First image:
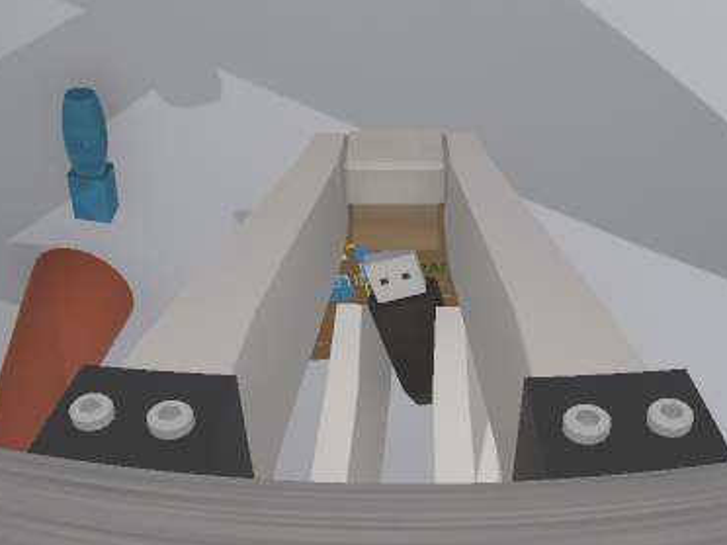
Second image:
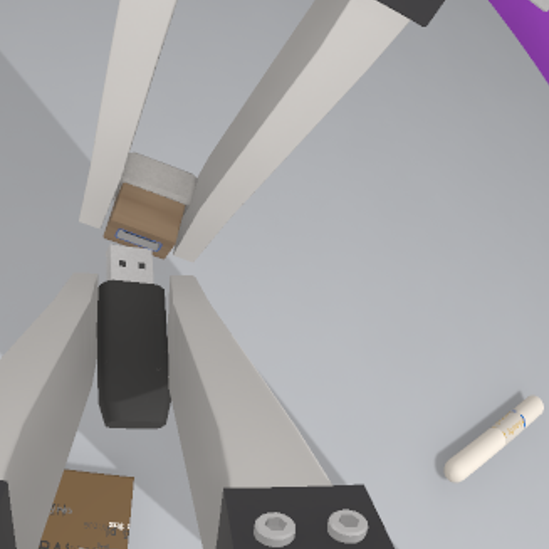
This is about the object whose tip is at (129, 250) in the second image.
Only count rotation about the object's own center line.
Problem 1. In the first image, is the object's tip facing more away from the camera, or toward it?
toward

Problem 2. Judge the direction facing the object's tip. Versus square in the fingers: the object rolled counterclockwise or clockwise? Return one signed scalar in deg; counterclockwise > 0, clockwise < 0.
18
